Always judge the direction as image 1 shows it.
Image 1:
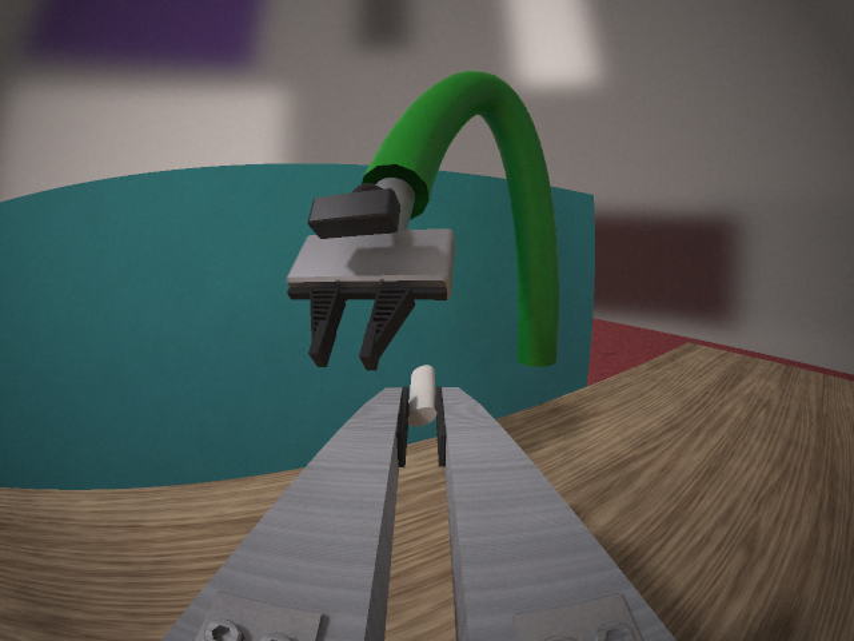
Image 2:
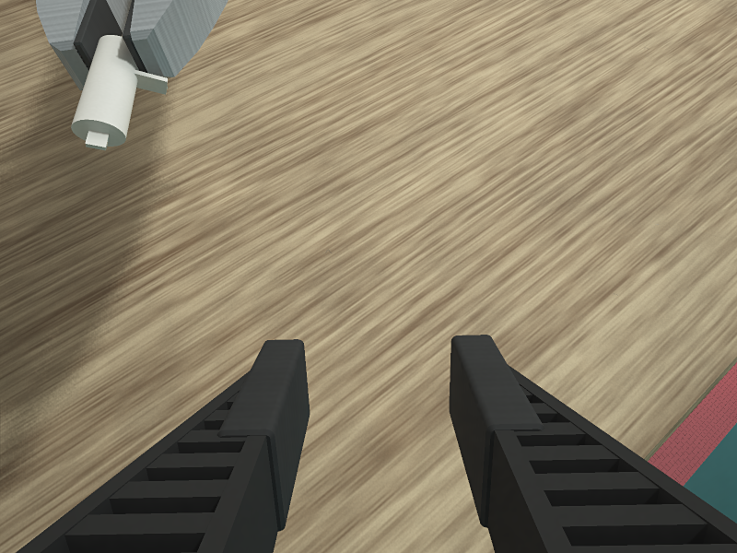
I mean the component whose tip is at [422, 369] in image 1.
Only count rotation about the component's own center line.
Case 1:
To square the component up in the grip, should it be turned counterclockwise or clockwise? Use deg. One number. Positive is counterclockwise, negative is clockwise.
-26.7
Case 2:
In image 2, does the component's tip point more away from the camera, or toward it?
toward
